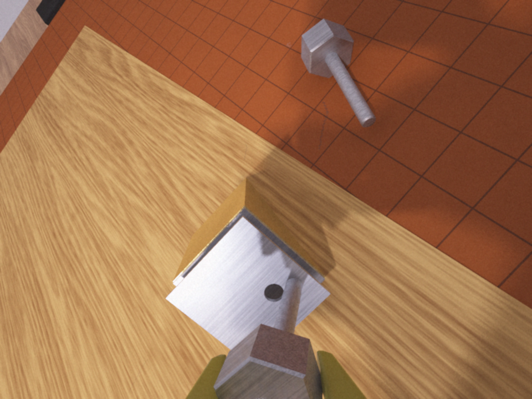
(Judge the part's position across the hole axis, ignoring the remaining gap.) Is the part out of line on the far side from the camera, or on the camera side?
On the camera side, 1.9 mm.

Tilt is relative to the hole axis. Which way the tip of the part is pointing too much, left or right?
It points too much to the right.

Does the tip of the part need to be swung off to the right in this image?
No.

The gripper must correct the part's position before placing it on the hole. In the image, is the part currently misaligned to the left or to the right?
To the right

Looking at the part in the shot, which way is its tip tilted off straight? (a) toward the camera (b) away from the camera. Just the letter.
b

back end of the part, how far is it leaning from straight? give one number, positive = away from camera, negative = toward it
-2°
